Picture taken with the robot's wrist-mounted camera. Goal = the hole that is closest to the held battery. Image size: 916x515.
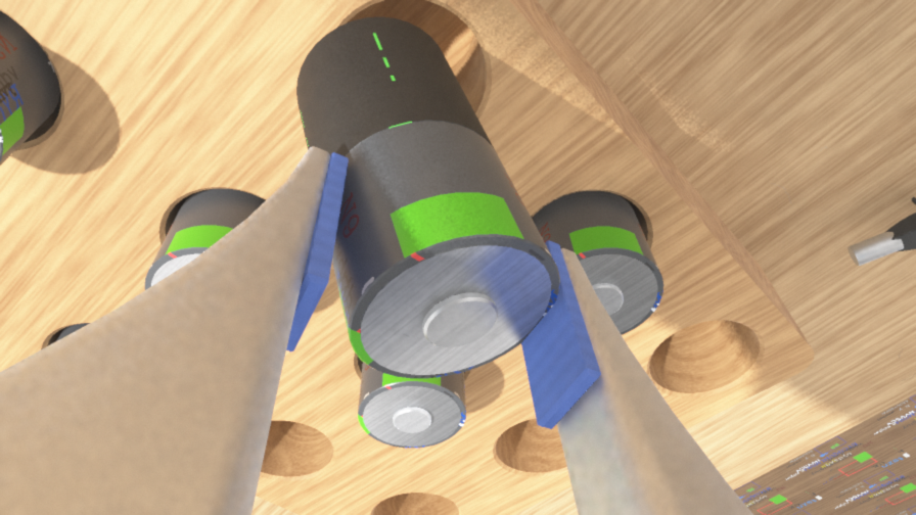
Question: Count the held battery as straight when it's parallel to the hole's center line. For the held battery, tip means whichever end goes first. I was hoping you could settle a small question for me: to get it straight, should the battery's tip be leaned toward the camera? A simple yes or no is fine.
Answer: No
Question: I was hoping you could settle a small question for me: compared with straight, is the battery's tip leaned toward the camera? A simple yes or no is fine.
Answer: Yes
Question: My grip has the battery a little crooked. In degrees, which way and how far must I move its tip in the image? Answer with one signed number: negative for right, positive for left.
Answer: -15°
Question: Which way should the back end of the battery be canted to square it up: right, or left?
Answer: It should be canted left.
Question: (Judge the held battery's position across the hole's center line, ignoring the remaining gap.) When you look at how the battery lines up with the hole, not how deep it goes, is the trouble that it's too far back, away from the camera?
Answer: No
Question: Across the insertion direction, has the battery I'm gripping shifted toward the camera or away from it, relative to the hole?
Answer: It has shifted toward the camera.
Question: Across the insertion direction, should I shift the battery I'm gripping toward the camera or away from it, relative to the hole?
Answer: I should shift it away from the camera.
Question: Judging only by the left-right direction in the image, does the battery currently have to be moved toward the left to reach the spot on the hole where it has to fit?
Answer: No
